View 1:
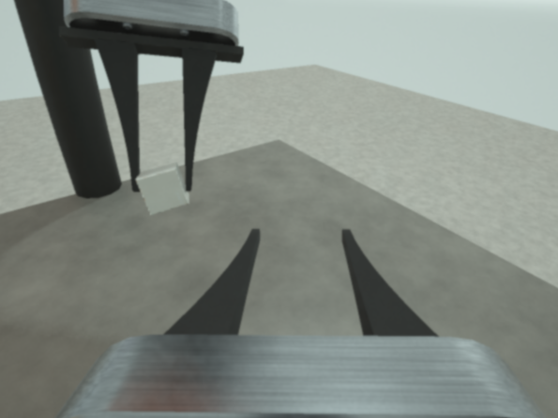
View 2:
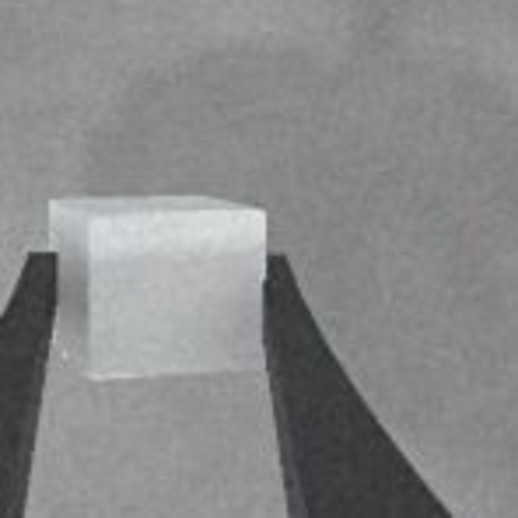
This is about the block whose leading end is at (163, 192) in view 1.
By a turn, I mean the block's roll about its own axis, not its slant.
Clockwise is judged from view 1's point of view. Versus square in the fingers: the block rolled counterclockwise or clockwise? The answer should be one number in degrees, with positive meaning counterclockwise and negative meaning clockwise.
17
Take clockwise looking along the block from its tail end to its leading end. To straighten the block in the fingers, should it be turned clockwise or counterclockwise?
counterclockwise
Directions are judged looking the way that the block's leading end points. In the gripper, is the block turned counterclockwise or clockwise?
clockwise
